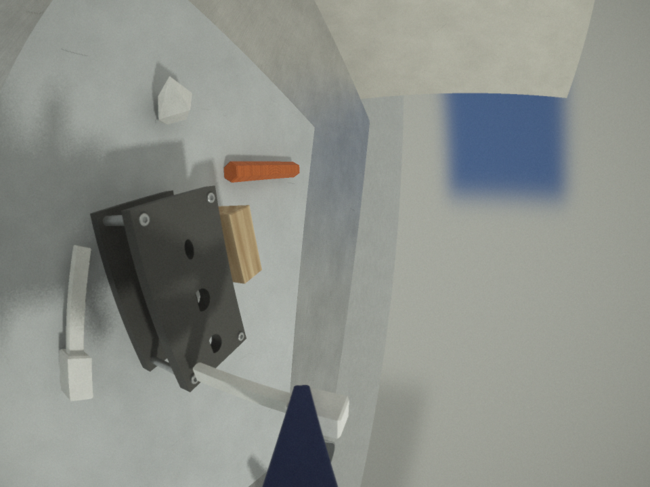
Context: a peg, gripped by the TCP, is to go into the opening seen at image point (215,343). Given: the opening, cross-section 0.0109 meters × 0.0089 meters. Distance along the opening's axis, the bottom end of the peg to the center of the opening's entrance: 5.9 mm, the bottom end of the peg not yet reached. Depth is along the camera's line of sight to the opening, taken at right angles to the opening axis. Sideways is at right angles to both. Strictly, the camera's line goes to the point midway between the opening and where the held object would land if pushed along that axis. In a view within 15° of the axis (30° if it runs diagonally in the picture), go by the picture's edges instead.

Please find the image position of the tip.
[197, 371]
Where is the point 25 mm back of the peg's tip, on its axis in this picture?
[239, 387]
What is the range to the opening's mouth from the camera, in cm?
17.3 cm
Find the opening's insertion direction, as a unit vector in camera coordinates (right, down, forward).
[-0.92, -0.04, 0.38]
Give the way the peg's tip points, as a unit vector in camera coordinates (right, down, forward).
[-0.95, -0.10, 0.31]
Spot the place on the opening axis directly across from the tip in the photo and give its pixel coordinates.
[223, 346]
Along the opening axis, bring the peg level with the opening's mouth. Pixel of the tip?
[189, 367]
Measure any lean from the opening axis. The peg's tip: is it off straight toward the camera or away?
Toward, by 5.7°.
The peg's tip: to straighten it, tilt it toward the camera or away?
Away, by 5.7°.
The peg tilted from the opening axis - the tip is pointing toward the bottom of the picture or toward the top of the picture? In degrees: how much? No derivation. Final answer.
0.7 degrees up
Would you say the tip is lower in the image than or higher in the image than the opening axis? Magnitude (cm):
1.72 cm lower
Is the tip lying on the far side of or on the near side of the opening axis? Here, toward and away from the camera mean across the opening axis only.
near side
